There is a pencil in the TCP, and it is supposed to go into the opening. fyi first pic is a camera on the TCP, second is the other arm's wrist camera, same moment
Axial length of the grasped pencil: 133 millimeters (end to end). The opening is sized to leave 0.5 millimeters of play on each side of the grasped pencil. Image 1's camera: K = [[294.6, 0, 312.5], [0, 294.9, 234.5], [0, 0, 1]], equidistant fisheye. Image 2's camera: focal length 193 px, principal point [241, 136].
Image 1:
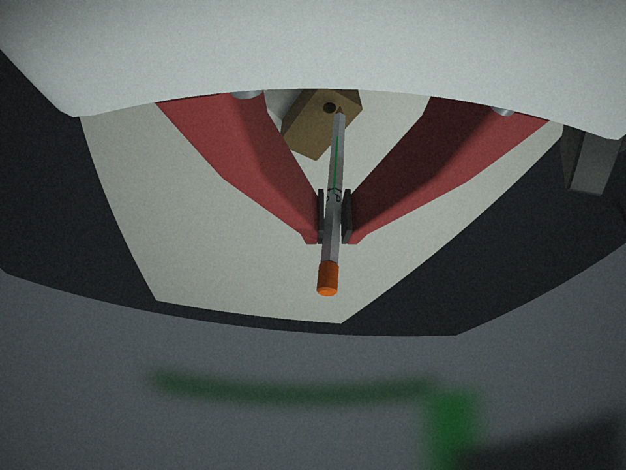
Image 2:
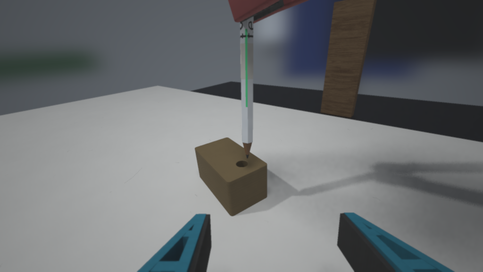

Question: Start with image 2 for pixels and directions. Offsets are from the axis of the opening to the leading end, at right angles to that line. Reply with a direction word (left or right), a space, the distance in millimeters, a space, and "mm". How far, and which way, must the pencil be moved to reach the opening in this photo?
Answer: left 4.4 mm
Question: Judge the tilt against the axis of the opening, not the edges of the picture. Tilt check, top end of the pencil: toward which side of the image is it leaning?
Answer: Right
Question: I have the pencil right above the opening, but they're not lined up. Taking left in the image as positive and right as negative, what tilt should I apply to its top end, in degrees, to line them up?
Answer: 2.3°
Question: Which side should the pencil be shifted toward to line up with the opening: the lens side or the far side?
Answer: the far side
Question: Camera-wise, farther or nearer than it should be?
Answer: Nearer
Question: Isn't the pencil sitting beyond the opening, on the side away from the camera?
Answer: No
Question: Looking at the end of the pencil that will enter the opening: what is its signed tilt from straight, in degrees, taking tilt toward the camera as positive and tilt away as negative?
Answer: 5.1°
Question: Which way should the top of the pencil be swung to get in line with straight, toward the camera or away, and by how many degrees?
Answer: Toward the camera, 5.1°
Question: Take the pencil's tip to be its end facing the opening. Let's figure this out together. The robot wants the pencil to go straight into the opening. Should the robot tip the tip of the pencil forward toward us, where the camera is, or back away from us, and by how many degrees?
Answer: Back away from us, 5.1 degrees.
